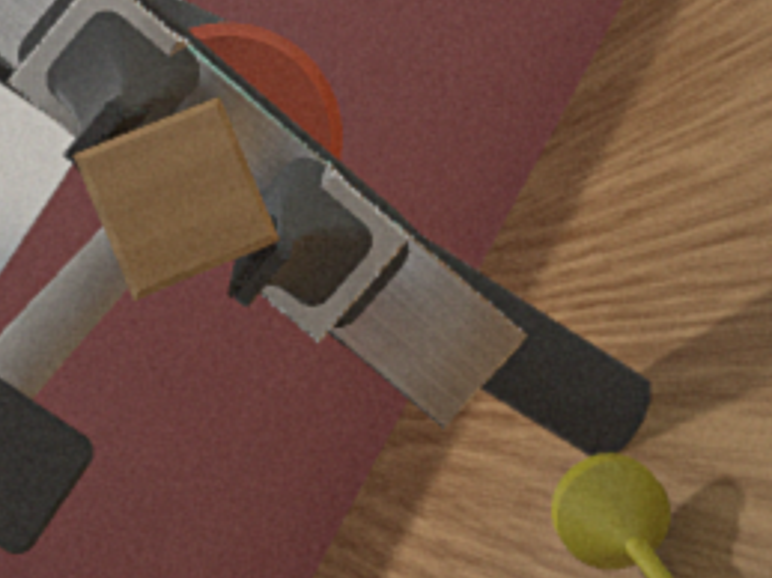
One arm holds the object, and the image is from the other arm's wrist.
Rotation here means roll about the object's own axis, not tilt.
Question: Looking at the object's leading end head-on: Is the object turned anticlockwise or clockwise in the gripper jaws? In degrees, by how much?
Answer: clockwise, 27 degrees
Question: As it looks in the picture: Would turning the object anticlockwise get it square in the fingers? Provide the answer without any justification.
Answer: yes
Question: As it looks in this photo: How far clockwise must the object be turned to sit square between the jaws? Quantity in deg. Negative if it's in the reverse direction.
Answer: -27
